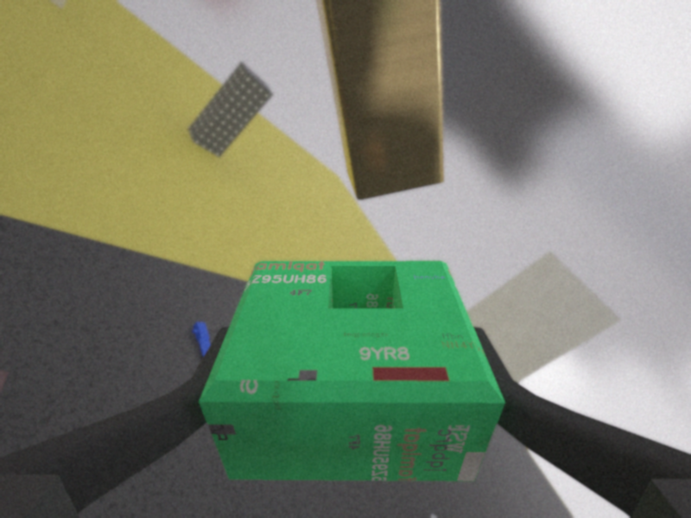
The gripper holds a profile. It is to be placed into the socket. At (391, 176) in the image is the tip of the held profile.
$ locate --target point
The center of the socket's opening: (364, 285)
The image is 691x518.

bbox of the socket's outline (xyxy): [327, 265, 403, 308]
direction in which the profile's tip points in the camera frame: [0.18, 0.82, 0.54]
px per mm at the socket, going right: 4.5
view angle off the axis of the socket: 53 deg
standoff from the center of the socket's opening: 25.2 mm
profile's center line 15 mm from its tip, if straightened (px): (397, 85)
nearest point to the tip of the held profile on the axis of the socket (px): (367, 176)
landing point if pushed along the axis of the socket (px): (384, 286)
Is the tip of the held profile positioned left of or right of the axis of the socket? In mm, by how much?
4.5 mm right
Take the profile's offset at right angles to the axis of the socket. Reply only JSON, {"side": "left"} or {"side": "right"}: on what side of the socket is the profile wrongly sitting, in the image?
{"side": "right"}
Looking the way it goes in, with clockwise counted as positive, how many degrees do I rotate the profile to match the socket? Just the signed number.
+7
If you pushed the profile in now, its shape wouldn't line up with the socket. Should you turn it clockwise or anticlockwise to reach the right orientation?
Turn it clockwise.
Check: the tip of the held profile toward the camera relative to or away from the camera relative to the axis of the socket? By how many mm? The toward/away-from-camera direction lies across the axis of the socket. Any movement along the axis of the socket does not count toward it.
0.0 mm
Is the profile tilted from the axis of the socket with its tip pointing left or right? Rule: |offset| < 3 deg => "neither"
right
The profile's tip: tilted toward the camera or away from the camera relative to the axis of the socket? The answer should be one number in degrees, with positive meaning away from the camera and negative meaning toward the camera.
1
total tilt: 10 deg
